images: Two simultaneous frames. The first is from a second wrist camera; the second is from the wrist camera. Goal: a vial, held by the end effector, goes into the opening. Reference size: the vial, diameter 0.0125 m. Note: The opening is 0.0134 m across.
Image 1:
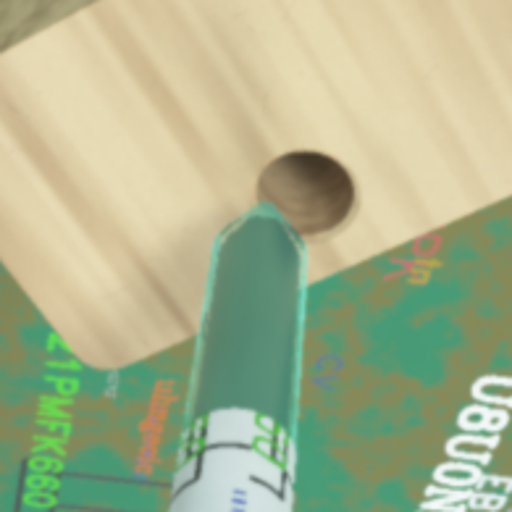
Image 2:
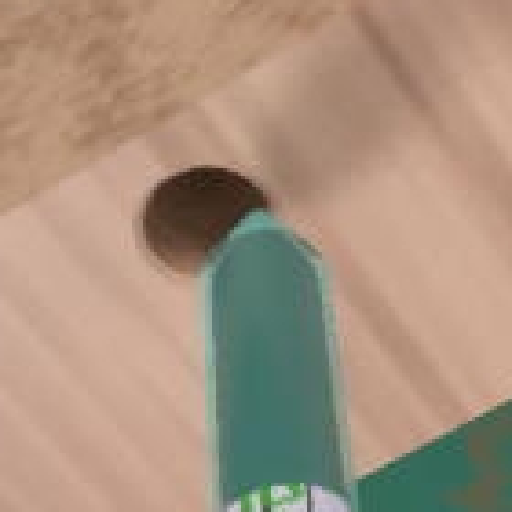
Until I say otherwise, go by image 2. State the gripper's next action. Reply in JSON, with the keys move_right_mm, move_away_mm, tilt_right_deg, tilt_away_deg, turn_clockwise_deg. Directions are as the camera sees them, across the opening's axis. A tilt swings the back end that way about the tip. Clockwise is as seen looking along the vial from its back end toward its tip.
{"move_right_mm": -5.3, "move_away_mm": 1.3, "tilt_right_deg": 0, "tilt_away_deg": 0, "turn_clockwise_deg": 0}
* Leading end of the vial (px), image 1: (264, 211)
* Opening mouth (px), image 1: (304, 197)
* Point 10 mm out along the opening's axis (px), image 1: (301, 236)
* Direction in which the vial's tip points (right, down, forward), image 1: [0.07, -0.57, 0.82]
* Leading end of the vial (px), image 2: (259, 223)
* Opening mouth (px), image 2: (208, 228)
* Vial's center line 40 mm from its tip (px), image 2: (280, 467)
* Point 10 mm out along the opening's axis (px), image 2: (210, 281)
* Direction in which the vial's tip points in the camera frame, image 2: [-0.09, -0.58, 0.81]
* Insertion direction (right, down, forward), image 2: [-0.09, -0.58, 0.81]
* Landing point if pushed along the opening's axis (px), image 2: (259, 214)
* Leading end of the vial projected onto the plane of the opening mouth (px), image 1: (265, 204)
